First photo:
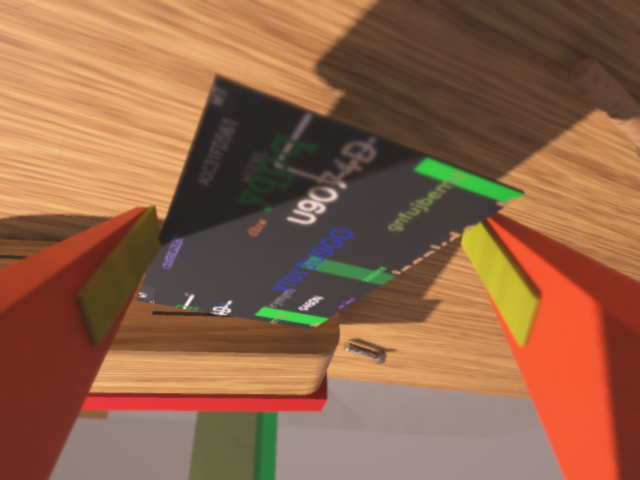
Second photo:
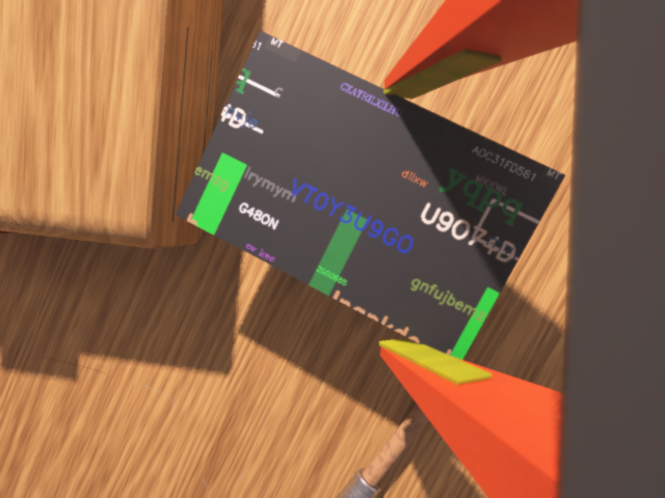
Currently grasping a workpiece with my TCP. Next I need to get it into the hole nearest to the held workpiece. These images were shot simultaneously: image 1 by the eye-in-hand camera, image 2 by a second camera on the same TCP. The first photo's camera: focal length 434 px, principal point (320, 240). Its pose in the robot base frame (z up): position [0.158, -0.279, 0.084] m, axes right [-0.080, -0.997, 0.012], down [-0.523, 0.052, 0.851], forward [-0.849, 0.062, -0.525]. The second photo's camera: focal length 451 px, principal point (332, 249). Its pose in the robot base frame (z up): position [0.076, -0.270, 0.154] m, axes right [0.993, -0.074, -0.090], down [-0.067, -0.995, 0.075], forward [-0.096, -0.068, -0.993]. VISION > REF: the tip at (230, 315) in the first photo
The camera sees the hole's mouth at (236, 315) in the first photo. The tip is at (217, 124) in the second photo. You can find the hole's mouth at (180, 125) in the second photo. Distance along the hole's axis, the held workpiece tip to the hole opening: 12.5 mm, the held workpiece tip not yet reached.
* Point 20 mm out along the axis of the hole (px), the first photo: (232, 289)
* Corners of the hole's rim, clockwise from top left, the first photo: (155, 311), (314, 315), (314, 319), (154, 314)
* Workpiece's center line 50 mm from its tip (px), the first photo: (297, 245)
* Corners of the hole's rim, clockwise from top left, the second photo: (186, 28), (188, 30), (174, 218), (172, 218)
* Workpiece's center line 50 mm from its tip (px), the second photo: (383, 208)
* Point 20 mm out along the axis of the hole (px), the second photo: (249, 132)
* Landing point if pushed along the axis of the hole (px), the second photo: (172, 120)
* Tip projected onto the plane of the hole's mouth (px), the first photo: (233, 329)

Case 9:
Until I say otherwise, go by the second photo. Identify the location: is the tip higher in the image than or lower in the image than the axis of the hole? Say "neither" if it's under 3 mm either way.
neither

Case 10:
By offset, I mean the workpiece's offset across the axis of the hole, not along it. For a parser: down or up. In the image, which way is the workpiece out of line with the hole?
up

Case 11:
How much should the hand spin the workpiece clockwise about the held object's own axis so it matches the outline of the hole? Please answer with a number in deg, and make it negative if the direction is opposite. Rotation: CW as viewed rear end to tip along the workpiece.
-1

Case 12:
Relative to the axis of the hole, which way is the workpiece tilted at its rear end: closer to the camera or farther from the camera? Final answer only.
Closer

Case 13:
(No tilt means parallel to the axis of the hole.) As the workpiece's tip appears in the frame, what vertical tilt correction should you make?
Tip tilted down

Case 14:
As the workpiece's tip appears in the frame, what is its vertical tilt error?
Tip tilted up

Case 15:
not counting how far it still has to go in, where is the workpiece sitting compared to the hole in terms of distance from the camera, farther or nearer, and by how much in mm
nearer, 5 mm
